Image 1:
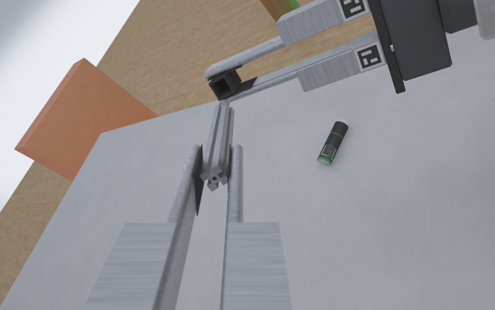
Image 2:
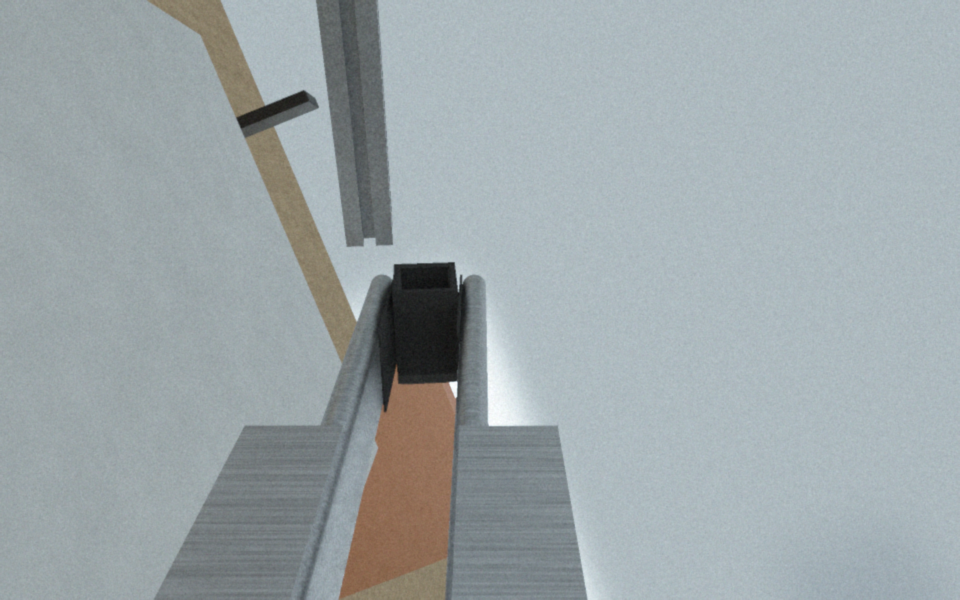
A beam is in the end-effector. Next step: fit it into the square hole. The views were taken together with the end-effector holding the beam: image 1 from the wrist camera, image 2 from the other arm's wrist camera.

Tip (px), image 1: [224, 108]
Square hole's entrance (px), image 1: [221, 88]
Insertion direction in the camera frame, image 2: [-0.01, 0.88, 0.48]
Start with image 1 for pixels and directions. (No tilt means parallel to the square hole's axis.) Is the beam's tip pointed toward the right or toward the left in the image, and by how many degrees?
Toward the left, 12°
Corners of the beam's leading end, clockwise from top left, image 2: [348, 219], [392, 218], [392, 245], [346, 246]
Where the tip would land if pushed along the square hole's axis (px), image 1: [228, 102]
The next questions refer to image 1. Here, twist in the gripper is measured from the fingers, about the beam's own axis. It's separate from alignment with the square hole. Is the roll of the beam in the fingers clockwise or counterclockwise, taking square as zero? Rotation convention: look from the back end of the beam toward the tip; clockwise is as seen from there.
Counterclockwise
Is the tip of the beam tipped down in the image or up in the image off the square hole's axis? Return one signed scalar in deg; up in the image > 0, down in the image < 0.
-7
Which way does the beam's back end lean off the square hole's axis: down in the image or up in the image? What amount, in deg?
7° up
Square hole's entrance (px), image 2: [424, 276]
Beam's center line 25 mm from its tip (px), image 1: [223, 120]
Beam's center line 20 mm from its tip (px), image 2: [362, 153]
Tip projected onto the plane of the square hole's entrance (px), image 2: [373, 275]
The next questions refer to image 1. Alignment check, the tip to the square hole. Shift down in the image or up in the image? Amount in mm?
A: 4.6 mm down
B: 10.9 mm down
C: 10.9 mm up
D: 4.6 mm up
C
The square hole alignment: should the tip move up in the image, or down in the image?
Up
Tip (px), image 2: [370, 232]
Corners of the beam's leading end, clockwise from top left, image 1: [215, 106], [226, 99], [234, 110], [222, 117]
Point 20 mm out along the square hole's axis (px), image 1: [214, 99]
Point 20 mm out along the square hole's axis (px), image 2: [421, 193]
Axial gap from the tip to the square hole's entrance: 10.7 mm
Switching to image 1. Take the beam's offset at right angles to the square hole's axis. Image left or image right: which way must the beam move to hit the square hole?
Image left
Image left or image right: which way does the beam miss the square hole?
Image right
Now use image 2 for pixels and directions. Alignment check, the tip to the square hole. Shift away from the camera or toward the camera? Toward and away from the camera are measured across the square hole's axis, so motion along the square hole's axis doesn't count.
Toward
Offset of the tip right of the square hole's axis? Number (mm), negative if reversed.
-11.7
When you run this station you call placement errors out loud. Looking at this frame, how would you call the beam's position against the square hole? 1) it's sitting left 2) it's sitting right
1
